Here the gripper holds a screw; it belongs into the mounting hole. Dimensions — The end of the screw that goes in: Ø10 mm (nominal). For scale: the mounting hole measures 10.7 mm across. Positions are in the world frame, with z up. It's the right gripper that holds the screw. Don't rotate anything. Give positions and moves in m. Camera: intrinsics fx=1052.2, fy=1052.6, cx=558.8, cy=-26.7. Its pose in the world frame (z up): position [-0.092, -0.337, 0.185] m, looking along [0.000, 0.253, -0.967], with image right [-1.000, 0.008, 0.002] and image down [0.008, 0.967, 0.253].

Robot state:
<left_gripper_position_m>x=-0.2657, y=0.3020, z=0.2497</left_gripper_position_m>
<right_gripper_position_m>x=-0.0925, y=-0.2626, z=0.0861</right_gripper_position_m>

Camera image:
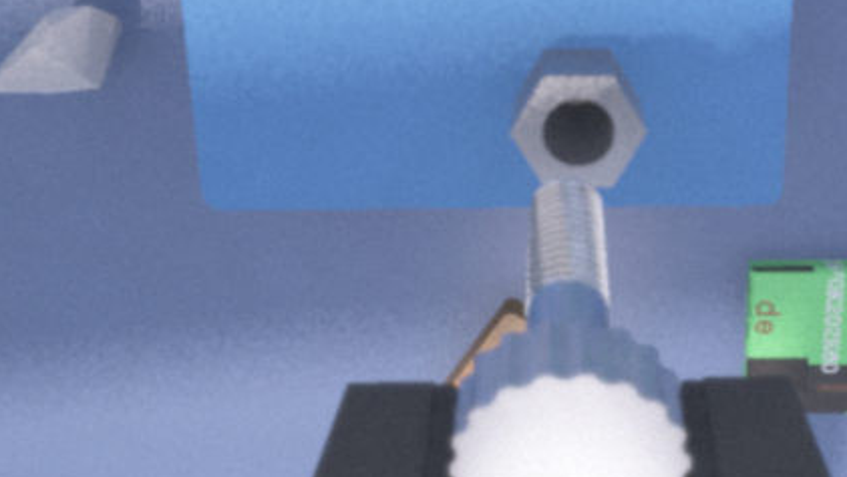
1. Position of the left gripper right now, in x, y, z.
x=-0.2657, y=0.3020, z=0.2497

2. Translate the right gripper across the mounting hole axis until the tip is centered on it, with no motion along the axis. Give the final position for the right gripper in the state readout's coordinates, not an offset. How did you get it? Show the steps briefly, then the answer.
Now at x=-0.0925, y=-0.2626, z=0.0861
Move by x=-0.0020, y=-0.0059, z=0.0000
x: -0.0925 - 0.0020 = -0.0945
y: -0.2626 - 0.0059 = -0.2685
z: 0.0861 + 0.0000 = 0.0861
=> x=-0.0945, y=-0.2685, z=0.0861
